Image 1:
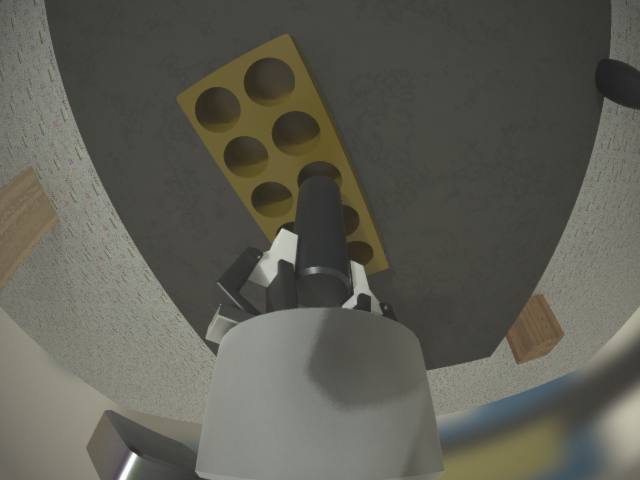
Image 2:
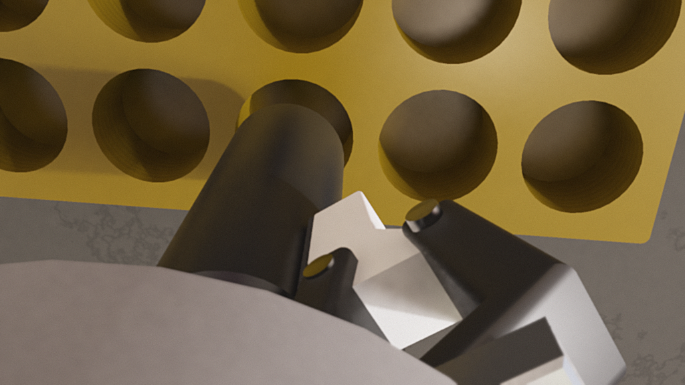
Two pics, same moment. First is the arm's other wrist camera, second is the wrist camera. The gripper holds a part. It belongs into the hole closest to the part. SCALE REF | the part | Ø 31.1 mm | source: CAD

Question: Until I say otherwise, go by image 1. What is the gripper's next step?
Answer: It's lined up and straight, so slide it straight in.
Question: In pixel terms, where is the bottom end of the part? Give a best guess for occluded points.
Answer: (319, 192)
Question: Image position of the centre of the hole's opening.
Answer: (319, 181)
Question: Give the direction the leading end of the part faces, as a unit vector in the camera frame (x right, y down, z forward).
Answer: [0.00, -0.63, 0.77]
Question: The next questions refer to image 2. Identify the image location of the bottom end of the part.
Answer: (287, 156)
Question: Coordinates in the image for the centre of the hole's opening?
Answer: (293, 137)
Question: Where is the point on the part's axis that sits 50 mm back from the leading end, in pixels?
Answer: (263, 236)
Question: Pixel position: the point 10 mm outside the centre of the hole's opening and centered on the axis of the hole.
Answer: (290, 148)
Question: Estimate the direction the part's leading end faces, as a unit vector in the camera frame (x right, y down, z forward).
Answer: [0.03, -0.37, 0.93]
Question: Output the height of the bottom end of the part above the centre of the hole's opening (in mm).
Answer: 18.1 mm
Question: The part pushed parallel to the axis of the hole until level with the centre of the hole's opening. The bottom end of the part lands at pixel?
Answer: (294, 137)
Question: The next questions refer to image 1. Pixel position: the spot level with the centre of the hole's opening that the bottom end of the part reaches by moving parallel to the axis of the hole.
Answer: (319, 181)
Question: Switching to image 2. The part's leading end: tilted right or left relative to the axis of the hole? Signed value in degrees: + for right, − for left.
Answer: -0.5
